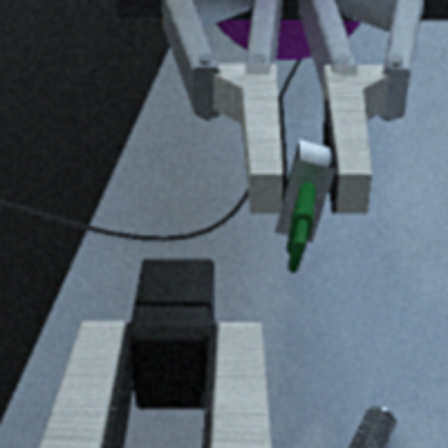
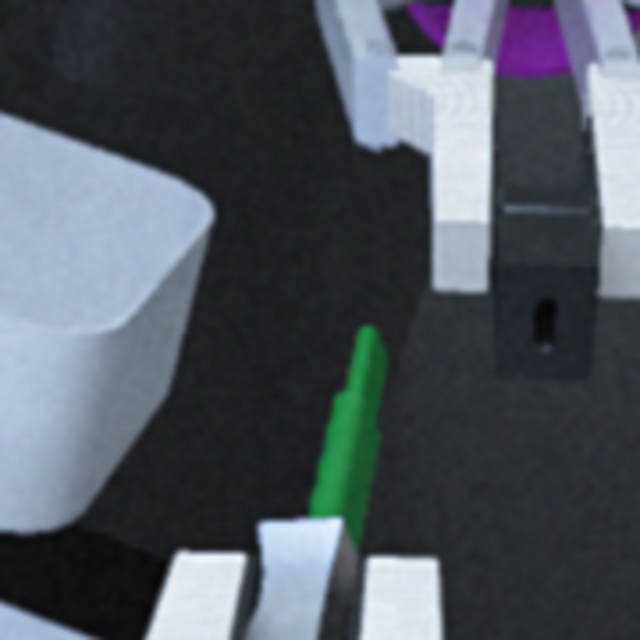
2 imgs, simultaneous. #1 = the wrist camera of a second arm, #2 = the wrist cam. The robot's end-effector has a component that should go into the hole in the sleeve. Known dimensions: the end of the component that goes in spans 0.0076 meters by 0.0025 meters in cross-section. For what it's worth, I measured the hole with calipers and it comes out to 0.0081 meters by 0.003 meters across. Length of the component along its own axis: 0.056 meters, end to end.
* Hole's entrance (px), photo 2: (546, 324)
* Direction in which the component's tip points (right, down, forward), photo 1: [-0.07, 0.42, -0.90]
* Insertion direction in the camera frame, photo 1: [0.01, 0.59, -0.81]

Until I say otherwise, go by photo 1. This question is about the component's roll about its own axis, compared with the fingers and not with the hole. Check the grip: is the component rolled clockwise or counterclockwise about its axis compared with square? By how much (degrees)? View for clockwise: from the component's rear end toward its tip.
Counterclockwise, 14 degrees
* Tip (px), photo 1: (296, 257)
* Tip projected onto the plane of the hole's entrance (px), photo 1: (298, 288)

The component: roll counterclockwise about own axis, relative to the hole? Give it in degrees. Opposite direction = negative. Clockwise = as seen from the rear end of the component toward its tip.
+14
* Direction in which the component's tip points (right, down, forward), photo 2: [0.11, -0.78, 0.62]

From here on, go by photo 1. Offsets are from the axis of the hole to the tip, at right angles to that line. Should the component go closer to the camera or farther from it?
Farther

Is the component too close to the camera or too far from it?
Too close
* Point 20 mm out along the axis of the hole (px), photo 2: (548, 407)
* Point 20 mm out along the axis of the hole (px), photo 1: (186, 247)
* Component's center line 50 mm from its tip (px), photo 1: (306, 187)
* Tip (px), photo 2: (373, 346)
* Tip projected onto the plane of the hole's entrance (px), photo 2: (379, 299)
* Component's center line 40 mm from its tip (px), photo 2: (322, 584)

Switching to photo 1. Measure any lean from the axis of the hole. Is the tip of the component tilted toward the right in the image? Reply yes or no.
no

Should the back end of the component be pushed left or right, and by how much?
Left, 5°

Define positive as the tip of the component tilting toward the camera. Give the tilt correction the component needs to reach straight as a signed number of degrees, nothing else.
-11

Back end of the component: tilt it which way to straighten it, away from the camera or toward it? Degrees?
Toward the camera, 11°
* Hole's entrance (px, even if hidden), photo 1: (179, 299)

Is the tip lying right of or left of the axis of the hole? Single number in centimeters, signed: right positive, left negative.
+2.35
